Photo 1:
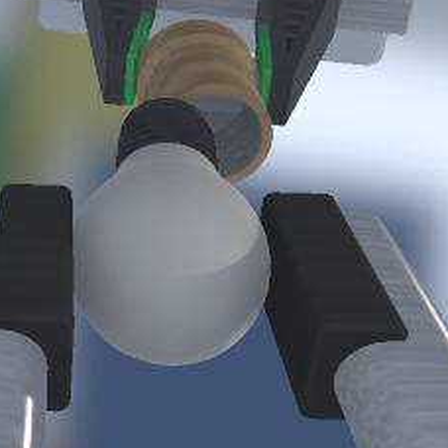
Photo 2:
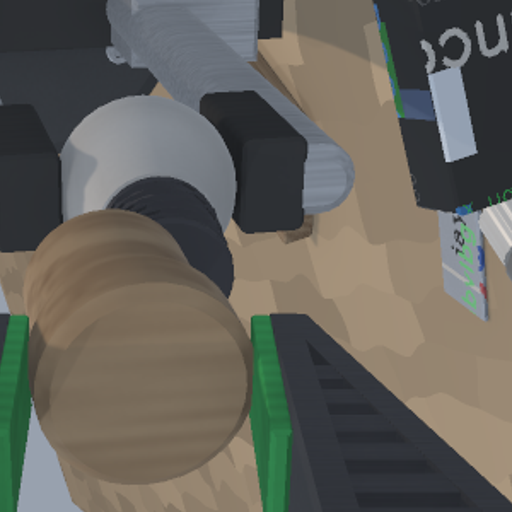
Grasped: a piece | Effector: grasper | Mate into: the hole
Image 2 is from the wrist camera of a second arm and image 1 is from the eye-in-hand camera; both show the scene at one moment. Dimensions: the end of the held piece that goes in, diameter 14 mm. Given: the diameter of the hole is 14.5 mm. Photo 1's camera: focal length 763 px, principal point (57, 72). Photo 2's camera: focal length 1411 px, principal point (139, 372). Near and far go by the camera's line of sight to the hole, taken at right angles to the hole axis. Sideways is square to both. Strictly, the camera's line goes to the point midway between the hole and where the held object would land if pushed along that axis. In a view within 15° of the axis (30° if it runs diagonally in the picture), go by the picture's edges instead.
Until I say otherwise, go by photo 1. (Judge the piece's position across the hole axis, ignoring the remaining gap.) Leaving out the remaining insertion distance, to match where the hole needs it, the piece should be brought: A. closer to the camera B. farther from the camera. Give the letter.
B

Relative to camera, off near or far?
Near

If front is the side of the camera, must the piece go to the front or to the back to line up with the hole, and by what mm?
To the back, 2.3 mm.

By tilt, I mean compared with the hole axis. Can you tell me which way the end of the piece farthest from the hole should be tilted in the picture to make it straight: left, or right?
Right

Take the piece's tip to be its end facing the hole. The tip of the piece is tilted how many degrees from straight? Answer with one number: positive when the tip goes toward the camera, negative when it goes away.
-2°

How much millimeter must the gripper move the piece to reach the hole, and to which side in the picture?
6.7 mm to the right

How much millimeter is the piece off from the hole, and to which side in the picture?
6.7 mm to the left
